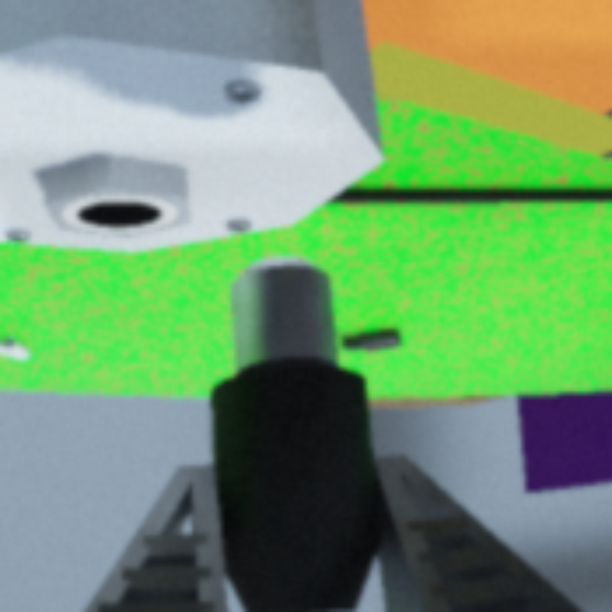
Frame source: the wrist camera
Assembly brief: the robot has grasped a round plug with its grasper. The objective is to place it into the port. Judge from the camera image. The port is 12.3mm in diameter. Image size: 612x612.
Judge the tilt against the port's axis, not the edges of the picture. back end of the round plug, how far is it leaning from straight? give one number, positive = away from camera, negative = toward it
-8°
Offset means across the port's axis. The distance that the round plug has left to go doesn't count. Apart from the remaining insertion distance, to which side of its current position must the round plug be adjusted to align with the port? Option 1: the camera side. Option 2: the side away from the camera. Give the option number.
2
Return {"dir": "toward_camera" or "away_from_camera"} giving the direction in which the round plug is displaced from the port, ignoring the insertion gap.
{"dir": "toward_camera"}
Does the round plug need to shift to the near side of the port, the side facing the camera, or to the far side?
far
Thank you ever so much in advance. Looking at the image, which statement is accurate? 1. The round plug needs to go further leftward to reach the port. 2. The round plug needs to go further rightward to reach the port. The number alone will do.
1
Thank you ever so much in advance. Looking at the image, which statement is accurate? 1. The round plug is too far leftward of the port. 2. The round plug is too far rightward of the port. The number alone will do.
2
